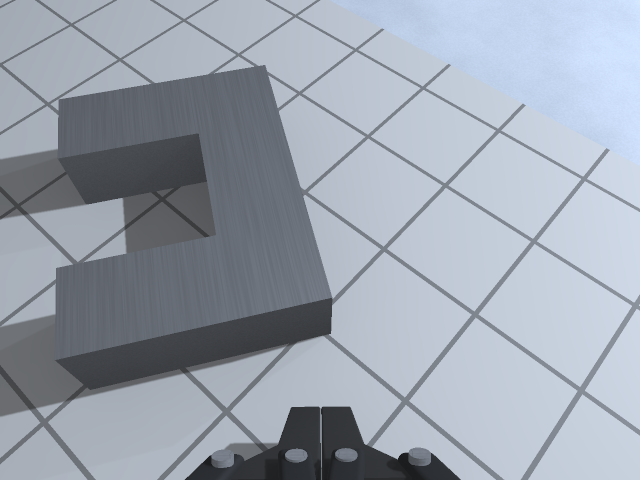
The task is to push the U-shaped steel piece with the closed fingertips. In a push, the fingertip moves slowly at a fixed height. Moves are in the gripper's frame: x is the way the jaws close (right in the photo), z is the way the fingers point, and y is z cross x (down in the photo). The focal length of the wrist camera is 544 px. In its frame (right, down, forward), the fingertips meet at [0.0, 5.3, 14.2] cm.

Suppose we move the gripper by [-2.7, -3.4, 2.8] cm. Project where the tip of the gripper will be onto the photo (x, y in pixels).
[232, 291]

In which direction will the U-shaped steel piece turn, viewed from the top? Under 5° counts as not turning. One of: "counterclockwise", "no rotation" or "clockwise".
no rotation

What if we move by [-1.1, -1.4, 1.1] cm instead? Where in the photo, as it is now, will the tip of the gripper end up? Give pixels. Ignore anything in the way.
[282, 373]

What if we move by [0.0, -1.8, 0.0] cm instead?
[320, 376]

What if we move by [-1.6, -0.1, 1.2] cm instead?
[263, 417]
